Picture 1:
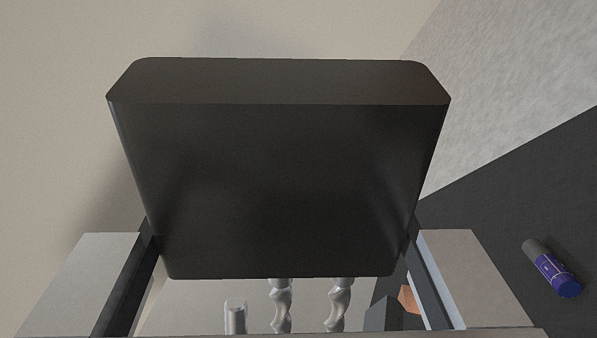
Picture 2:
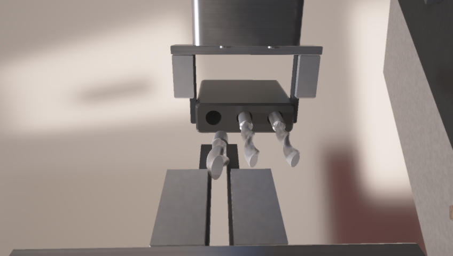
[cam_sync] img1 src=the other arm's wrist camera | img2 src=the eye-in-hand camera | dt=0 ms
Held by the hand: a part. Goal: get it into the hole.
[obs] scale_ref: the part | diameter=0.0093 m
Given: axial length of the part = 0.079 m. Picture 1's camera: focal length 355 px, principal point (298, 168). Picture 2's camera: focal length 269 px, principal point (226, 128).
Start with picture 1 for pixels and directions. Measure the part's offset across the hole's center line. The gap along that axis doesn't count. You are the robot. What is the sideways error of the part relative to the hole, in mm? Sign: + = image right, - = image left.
+5 mm

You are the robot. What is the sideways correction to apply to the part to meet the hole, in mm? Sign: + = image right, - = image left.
-5 mm

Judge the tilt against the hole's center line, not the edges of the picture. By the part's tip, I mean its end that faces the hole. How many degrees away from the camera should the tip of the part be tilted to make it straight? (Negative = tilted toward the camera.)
-19°

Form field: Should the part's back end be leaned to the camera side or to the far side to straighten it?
The back end should be leaned 19° to the far side.

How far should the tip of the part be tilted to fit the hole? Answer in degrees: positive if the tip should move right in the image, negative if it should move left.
-6°
